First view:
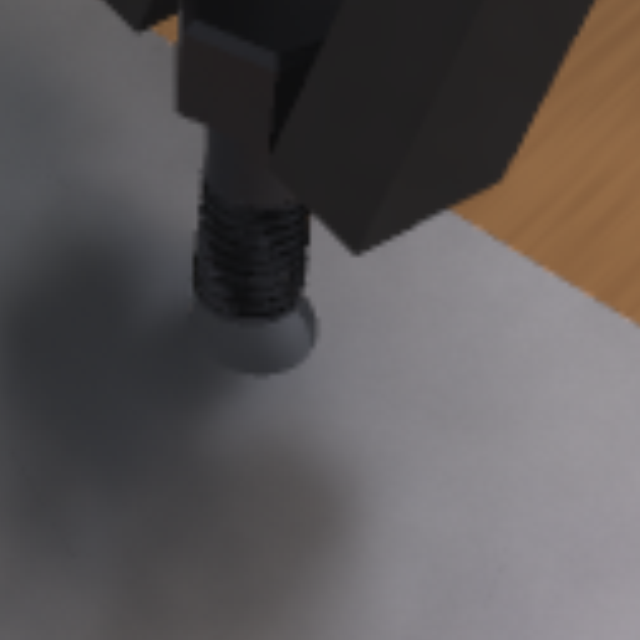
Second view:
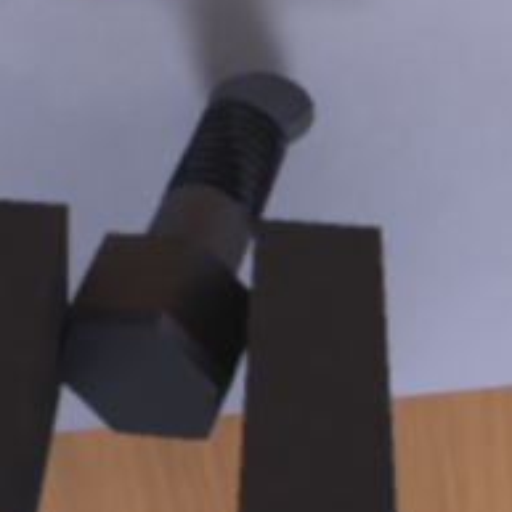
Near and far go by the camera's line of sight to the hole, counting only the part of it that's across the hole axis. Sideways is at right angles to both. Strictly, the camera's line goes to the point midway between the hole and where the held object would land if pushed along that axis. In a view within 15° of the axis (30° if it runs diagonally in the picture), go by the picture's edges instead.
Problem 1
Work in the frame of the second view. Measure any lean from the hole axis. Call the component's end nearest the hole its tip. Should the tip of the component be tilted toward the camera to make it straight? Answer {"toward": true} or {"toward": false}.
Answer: {"toward": true}
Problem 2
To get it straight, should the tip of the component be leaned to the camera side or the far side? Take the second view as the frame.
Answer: Lean it 4° to the camera side.
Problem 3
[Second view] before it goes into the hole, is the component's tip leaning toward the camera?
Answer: no
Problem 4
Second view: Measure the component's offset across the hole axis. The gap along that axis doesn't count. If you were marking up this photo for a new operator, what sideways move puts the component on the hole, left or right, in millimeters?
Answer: Right, 1.5 mm
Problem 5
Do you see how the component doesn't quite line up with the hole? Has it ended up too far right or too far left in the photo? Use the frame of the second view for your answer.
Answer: It's ended up too far left.
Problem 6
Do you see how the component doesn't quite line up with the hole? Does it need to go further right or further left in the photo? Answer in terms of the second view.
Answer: It needs to go further right.
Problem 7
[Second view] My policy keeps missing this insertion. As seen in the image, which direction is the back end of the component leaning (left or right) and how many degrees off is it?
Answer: Left, 14 degrees
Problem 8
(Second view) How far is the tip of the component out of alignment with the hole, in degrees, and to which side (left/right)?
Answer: 14 degrees, right
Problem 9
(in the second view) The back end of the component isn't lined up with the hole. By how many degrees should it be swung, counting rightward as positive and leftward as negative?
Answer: +14°
